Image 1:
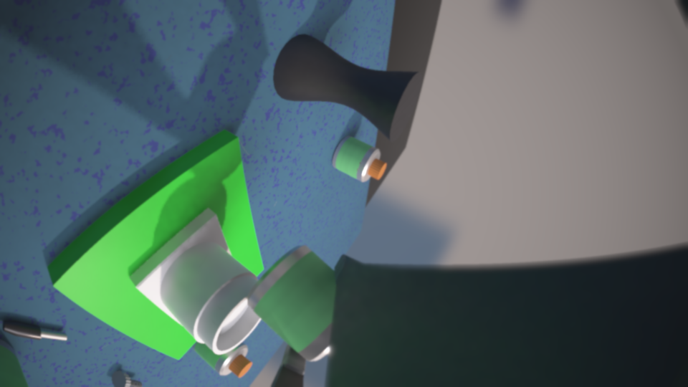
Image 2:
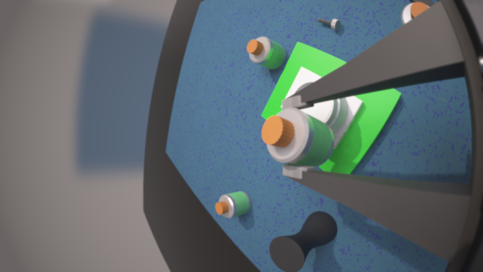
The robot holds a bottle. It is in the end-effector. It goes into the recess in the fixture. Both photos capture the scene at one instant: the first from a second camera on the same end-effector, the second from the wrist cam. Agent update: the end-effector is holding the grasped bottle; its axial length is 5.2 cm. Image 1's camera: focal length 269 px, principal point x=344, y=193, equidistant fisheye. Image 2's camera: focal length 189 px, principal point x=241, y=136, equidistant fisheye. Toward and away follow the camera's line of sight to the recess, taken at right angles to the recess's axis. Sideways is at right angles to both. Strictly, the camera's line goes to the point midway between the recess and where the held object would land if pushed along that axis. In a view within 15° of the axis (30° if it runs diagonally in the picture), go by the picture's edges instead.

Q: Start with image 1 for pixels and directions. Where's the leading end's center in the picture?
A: x=274, y=273
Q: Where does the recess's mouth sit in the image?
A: x=243, y=322
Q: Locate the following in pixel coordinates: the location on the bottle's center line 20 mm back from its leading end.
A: x=306, y=302
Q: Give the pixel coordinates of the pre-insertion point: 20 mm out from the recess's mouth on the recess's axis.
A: x=273, y=346
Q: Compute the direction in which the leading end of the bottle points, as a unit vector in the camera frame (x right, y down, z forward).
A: [-0.75, -0.64, 0.18]
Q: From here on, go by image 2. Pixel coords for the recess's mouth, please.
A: x=309, y=104
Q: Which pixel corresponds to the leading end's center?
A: x=314, y=144
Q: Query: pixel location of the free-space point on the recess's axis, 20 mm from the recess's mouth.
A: x=298, y=100
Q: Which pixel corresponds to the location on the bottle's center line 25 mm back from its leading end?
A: x=297, y=138
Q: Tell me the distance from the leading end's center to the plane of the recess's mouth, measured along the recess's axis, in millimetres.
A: 4.2
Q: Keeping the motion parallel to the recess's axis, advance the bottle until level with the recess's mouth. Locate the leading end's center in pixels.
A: x=317, y=144
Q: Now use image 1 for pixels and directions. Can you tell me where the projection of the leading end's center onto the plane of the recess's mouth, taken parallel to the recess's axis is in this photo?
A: x=267, y=268
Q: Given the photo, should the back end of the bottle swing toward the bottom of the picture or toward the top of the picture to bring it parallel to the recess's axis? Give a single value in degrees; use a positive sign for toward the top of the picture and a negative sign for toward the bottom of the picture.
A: +7
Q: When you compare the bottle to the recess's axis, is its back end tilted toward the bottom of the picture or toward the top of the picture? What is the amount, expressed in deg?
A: 7 degrees down
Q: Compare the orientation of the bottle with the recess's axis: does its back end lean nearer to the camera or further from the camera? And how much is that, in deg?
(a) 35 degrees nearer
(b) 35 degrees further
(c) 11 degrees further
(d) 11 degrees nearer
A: c
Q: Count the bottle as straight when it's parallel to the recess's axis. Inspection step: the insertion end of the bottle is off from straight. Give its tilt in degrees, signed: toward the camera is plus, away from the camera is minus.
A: 11°
